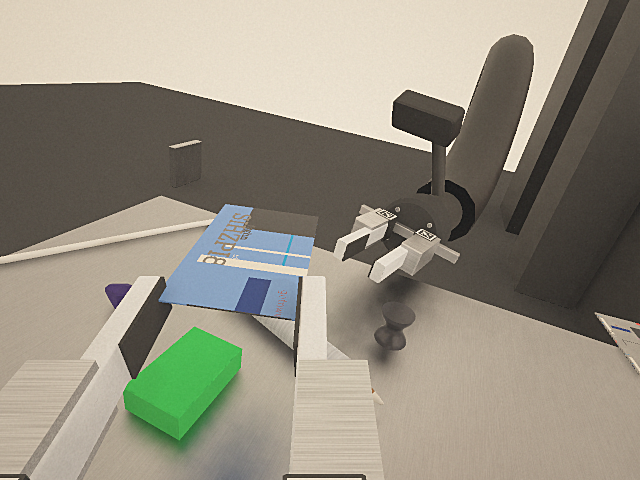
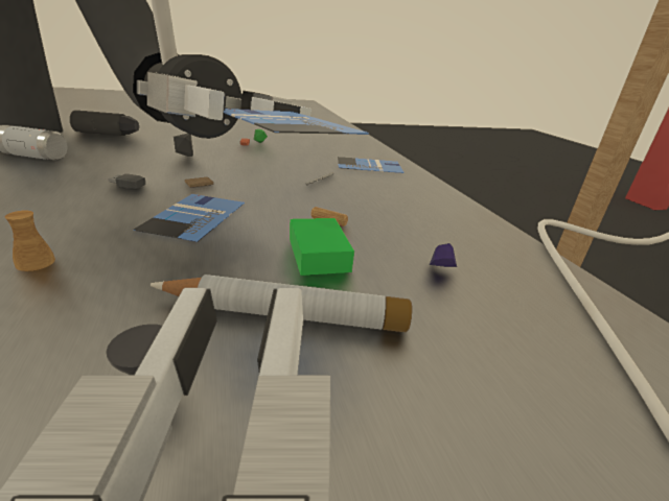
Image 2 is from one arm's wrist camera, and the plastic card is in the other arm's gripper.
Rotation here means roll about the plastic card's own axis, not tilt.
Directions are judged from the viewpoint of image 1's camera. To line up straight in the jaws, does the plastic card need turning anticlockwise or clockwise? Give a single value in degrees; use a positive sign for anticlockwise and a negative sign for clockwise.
6
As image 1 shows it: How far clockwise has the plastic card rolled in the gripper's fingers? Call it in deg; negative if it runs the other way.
6
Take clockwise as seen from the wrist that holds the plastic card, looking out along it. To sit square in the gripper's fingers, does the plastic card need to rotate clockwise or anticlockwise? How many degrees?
6 deg anticlockwise
